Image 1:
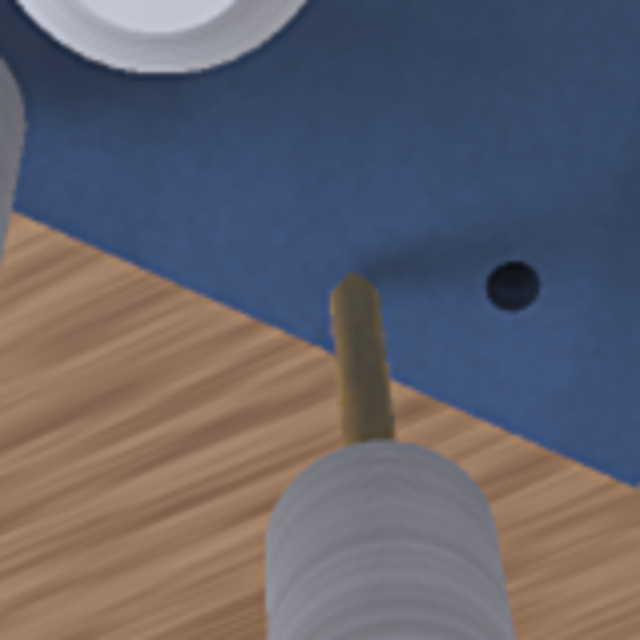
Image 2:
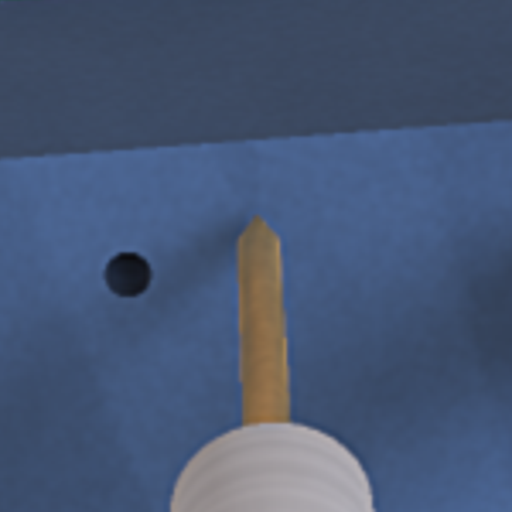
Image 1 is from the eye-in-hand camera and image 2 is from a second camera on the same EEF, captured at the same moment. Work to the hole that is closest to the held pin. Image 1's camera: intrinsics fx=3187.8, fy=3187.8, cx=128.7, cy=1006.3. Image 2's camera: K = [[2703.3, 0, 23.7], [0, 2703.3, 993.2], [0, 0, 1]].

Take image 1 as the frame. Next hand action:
Tilt the held pin's tail end 2.2° left and 5.2° away from the camera, pivoting on its tip. Move the held pin 8.1 mm right and 1.4 mm away from the camera. Then push it straight in.
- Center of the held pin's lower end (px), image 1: (351, 274)
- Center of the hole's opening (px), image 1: (513, 286)
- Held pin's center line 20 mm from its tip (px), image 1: (368, 433)
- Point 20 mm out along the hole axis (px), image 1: (532, 483)
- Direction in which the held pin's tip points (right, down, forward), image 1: [0.02, -0.55, 0.83]
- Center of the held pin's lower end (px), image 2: (257, 218)
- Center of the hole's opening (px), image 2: (128, 274)
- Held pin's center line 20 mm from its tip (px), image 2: (265, 389)
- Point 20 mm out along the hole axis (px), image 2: (114, 415)
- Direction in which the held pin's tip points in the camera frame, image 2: [0.04, -0.66, 0.75]
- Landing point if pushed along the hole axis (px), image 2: (257, 217)
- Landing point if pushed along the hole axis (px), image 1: (351, 273)

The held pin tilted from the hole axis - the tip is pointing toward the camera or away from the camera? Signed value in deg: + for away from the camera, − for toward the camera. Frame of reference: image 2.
-5.5
